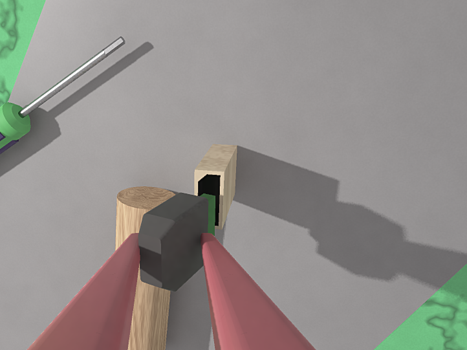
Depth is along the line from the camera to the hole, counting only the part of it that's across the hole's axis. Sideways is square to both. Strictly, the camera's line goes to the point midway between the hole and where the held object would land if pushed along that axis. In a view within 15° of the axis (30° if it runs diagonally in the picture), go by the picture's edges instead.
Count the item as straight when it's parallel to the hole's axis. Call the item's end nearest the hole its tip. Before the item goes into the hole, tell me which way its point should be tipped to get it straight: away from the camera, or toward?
Away
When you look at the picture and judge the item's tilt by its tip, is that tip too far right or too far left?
The tip is too far right.
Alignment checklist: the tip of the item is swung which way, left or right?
right
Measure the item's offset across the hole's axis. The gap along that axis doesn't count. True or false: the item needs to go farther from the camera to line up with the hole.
False
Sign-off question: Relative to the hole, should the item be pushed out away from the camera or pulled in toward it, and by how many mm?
In toward the camera, 7.0 mm
